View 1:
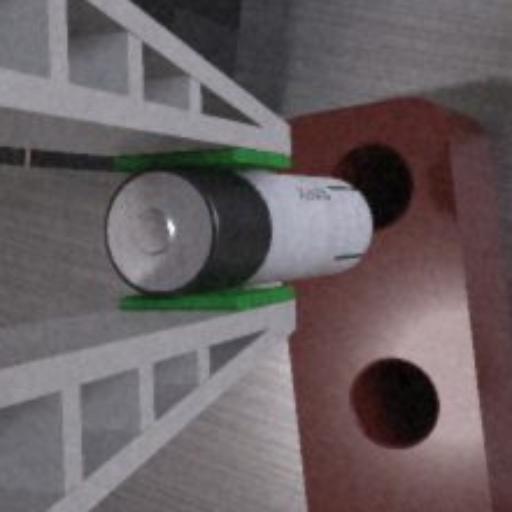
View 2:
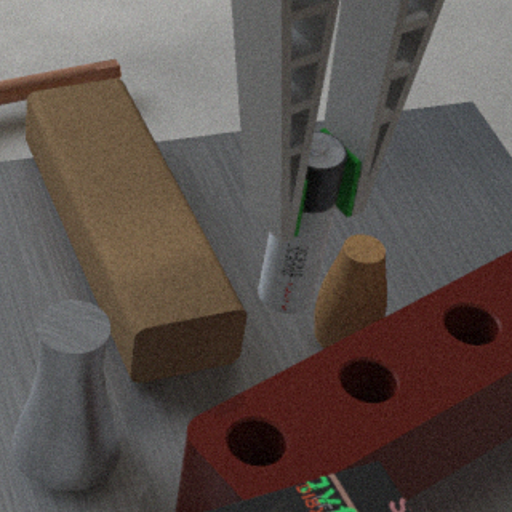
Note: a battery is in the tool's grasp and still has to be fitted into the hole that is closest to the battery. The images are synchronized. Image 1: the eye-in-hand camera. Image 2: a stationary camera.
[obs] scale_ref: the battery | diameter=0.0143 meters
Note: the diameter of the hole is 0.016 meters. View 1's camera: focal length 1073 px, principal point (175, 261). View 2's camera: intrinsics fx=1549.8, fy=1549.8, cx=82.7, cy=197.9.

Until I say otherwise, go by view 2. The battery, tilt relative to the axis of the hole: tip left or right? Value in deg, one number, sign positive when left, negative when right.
1
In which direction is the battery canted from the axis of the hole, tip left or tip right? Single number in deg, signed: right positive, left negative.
-1
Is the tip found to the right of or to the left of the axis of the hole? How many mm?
0.0 mm
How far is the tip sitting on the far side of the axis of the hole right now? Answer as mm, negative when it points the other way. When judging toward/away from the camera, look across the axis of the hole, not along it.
10.6
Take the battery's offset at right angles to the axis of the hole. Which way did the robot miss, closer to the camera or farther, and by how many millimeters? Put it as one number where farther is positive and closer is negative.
+10.6 mm
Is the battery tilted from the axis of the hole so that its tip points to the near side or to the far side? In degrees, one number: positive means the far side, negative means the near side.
1
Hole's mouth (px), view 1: (368, 186)
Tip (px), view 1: (326, 226)
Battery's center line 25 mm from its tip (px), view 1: (255, 228)
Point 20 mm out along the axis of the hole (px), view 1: (333, 184)
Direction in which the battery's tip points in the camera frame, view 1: [0.49, -0.04, 0.87]
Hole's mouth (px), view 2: (257, 441)
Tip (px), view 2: (285, 294)
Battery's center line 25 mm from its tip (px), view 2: (300, 225)
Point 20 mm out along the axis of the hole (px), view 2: (266, 392)
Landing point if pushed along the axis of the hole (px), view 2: (262, 412)
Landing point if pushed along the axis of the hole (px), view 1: (409, 223)
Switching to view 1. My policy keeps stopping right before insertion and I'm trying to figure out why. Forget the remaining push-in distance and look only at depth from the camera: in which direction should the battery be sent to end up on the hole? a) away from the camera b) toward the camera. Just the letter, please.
a
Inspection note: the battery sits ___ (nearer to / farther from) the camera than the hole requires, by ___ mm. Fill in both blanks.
Nearer to, 8.2 mm
